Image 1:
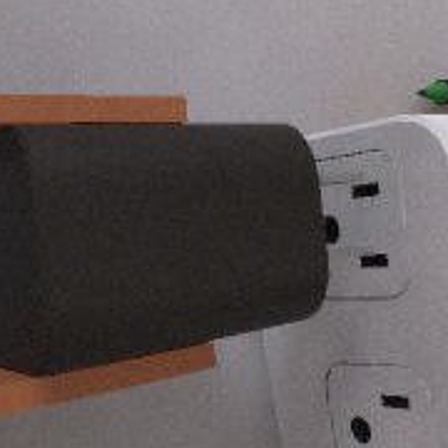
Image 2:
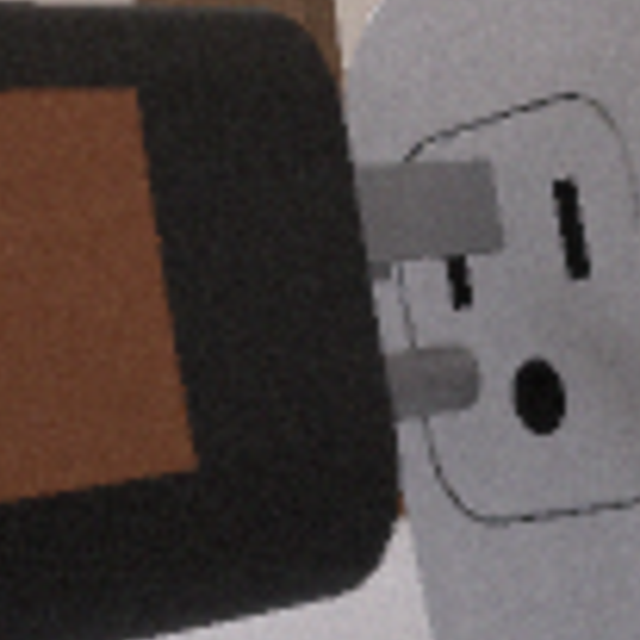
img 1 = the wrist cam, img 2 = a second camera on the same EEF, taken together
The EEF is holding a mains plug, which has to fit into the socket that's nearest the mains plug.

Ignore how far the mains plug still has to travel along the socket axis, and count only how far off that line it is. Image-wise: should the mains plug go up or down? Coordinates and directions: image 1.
Down
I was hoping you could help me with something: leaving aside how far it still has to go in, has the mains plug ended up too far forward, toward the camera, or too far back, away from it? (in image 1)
forward
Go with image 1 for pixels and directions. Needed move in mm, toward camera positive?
-2 mm
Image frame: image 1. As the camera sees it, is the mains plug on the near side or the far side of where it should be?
the near side
